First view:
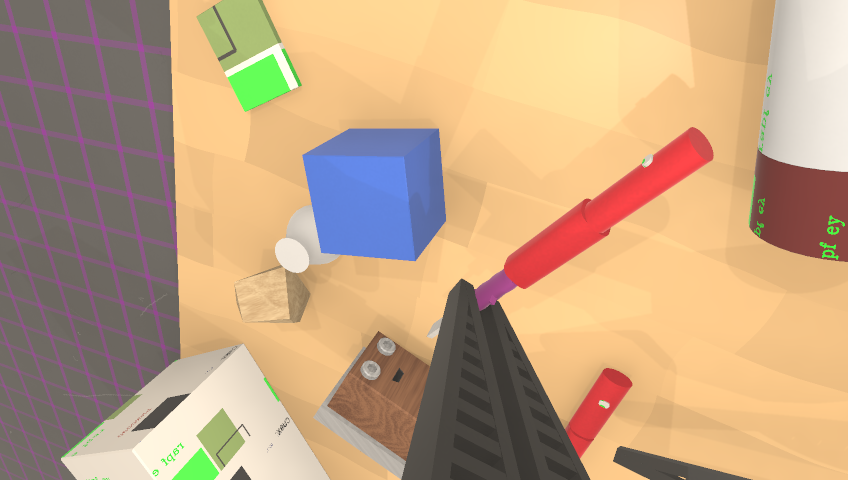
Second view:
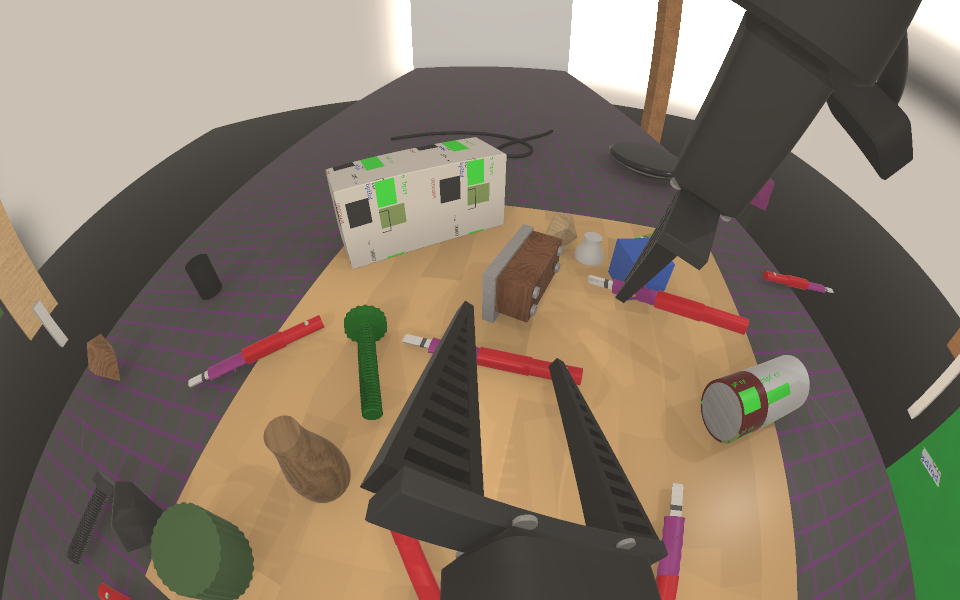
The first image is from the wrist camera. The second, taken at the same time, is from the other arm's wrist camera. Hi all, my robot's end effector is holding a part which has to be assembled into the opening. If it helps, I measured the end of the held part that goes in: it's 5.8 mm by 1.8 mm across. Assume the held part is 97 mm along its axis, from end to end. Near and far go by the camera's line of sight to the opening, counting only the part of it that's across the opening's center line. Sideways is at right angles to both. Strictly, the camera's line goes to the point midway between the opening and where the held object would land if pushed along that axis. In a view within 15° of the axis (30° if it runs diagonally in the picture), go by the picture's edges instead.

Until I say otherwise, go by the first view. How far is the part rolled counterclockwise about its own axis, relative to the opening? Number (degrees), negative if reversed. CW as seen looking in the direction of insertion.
4

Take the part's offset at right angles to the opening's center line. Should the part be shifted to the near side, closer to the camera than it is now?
Yes

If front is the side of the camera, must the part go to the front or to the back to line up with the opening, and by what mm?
To the front, 1 mm.

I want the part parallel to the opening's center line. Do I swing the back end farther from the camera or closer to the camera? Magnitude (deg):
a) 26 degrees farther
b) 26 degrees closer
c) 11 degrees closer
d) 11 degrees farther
d

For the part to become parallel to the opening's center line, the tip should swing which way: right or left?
right

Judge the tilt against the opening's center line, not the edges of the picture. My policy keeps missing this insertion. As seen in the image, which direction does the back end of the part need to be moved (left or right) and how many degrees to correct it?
Left, 12 degrees
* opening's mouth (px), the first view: (398, 375)
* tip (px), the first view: (431, 332)
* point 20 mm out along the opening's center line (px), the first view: (425, 340)
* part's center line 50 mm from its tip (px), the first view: (536, 258)
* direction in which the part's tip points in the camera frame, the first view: [-0.52, 0.49, 0.70]
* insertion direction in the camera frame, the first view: [-0.45, 0.71, 0.55]
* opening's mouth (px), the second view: (553, 265)
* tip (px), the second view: (588, 279)
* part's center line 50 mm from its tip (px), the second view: (668, 302)
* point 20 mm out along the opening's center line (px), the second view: (584, 275)
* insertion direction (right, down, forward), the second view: [-0.89, -0.32, 0.33]
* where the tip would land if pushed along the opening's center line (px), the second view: (552, 267)
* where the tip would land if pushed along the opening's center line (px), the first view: (400, 373)

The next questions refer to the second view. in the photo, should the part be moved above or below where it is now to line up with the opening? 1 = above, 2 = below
1

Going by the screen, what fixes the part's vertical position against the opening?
Bring it higher

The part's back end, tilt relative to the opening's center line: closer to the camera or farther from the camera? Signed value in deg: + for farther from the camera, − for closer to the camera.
-16
